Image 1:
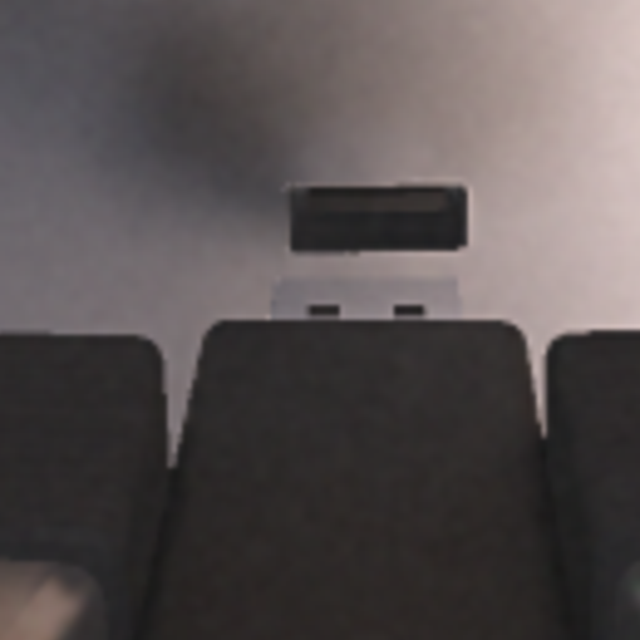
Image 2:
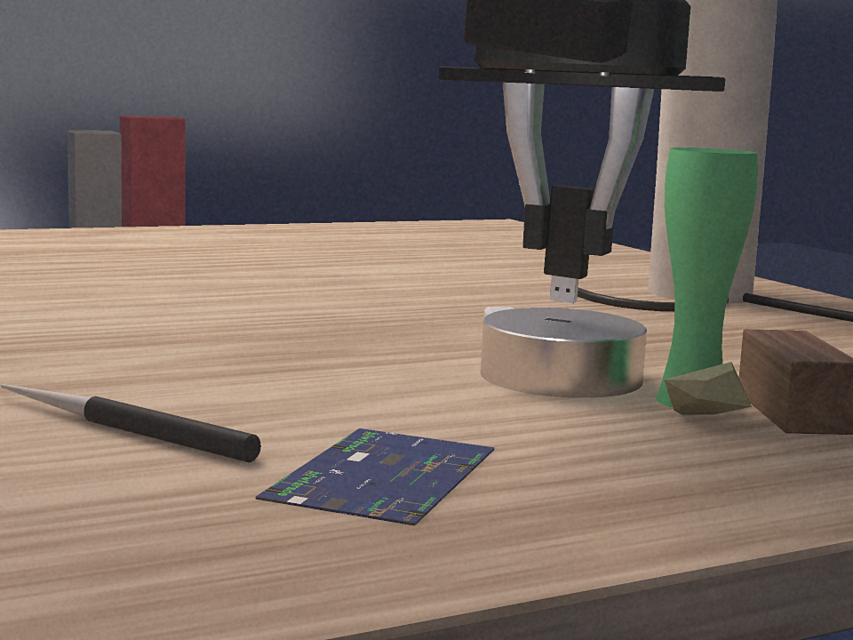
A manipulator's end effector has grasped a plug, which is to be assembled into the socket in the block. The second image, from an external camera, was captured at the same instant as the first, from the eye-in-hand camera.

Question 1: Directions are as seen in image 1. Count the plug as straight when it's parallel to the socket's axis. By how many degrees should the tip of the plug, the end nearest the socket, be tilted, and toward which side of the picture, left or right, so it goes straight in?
2° to the left

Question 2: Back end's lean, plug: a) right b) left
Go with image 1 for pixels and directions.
b

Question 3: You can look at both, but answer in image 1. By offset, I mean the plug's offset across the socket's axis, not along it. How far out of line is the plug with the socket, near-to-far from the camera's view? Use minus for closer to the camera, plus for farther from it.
+3 mm

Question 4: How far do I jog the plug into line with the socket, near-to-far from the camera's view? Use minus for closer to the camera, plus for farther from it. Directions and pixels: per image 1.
-3 mm

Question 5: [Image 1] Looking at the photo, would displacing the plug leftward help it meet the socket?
No

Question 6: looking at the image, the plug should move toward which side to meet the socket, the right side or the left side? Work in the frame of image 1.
the right side

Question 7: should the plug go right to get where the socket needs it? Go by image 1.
yes
